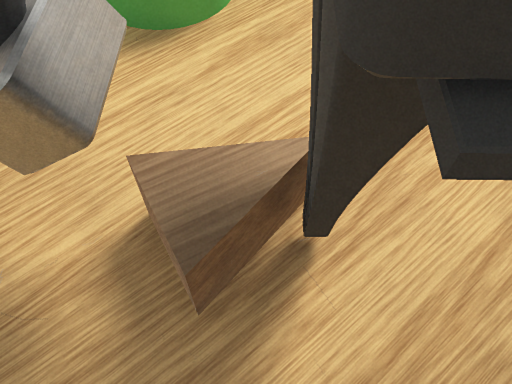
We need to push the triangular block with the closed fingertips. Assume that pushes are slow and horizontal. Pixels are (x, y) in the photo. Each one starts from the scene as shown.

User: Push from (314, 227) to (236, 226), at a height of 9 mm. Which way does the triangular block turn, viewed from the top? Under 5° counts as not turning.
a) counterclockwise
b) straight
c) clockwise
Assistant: a

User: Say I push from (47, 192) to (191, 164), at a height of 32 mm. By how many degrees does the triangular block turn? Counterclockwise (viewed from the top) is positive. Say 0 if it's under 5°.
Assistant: -30

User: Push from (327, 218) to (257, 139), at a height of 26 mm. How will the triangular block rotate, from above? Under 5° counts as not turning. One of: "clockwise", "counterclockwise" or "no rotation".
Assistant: counterclockwise

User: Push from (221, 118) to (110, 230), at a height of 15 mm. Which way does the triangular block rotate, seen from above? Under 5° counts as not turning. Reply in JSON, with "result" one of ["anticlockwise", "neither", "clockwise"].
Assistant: {"result": "anticlockwise"}

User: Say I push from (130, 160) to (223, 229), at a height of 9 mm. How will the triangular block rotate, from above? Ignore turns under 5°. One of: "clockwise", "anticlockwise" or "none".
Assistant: anticlockwise

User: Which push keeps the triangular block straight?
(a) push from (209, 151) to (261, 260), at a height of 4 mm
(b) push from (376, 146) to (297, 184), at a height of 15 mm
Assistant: (b)
